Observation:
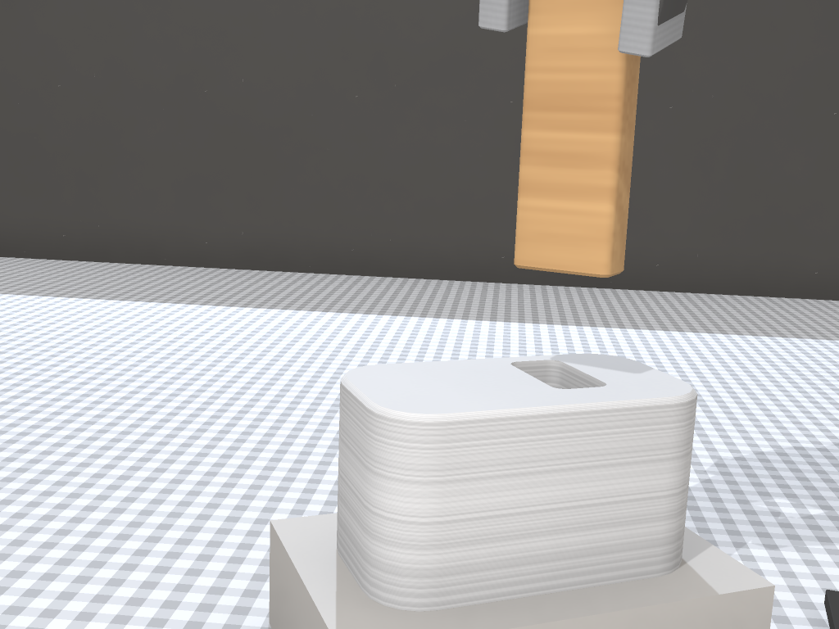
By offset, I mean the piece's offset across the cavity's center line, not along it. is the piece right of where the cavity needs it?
yes

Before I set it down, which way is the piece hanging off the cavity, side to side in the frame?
Right
